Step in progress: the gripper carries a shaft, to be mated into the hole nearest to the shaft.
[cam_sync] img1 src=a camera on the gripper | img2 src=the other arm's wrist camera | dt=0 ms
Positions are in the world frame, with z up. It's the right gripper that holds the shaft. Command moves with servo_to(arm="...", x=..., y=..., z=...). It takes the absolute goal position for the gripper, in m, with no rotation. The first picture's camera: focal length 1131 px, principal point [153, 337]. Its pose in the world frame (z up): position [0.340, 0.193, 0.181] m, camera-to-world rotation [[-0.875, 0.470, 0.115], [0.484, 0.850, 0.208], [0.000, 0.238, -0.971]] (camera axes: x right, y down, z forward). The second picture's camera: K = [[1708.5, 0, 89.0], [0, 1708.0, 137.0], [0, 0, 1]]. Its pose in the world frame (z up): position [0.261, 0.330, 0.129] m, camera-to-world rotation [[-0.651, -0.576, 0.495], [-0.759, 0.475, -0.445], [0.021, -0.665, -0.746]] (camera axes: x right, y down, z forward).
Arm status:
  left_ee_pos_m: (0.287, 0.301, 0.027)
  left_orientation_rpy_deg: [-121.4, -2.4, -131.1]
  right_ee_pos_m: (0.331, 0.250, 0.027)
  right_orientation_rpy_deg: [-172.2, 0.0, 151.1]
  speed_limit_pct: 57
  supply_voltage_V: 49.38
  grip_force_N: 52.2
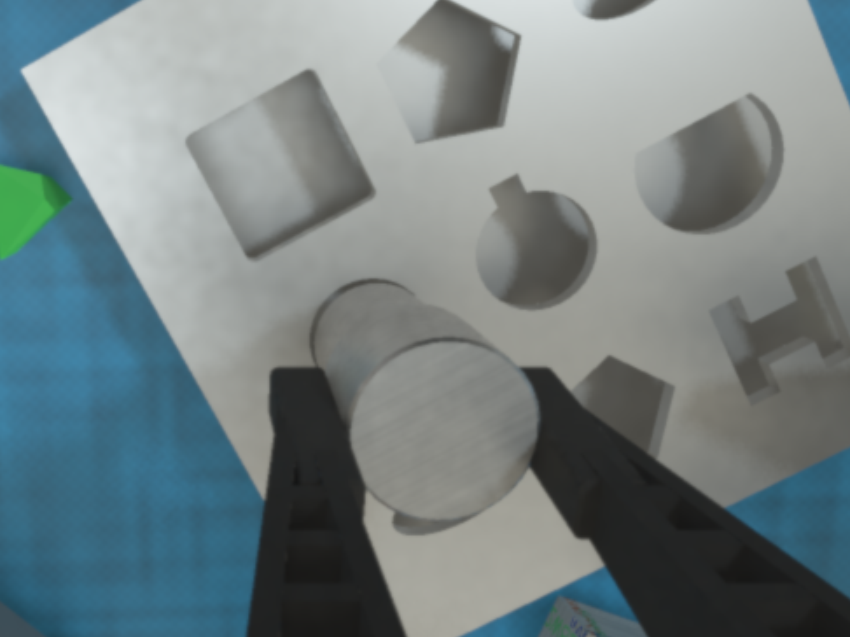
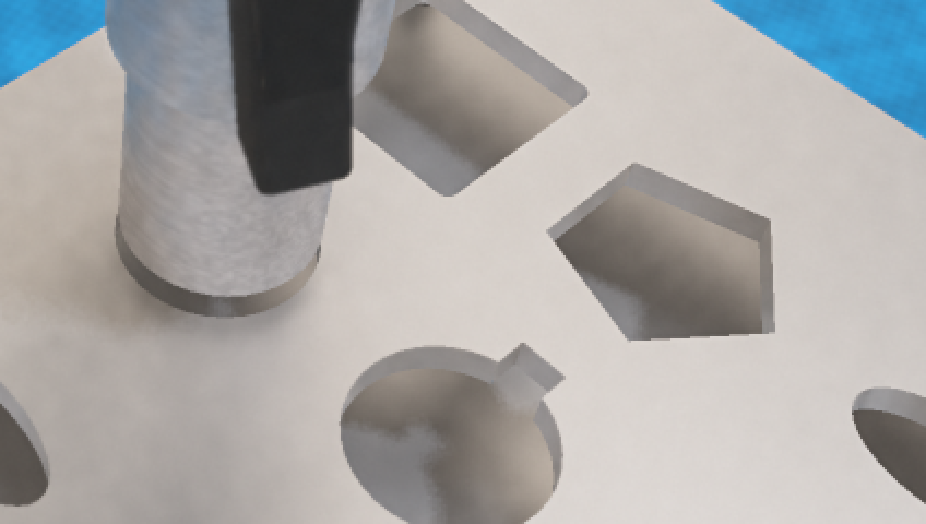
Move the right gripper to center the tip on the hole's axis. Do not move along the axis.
servo_to(arm="right", x=0.331, y=0.250, z=0.027)

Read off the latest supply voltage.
49.38 V
